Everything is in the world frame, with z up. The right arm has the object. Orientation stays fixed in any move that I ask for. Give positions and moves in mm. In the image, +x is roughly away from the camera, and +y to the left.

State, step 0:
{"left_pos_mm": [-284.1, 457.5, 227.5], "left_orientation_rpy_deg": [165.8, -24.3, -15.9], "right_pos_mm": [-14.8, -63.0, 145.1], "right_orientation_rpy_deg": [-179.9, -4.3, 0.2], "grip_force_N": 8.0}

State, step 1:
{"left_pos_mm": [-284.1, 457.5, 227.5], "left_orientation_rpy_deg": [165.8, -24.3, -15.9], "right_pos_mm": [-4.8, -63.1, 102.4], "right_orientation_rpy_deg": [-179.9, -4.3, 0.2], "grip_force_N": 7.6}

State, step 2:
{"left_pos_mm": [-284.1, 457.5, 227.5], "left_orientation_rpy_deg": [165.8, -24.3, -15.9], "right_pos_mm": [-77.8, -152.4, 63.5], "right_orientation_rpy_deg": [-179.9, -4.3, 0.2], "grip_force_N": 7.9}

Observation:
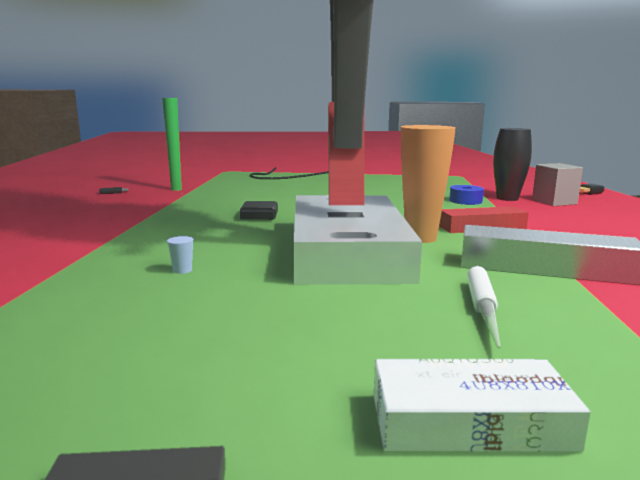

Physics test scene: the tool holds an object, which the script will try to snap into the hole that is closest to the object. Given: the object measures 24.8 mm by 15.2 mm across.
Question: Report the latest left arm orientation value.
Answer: [165.8, -24.3, -15.9]
